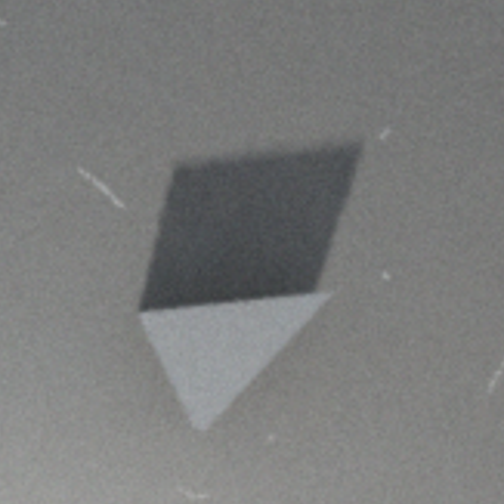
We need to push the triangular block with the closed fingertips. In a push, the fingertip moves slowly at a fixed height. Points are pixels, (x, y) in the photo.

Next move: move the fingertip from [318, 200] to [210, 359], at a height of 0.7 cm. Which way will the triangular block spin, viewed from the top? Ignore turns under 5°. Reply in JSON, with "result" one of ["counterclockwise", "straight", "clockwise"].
{"result": "clockwise"}
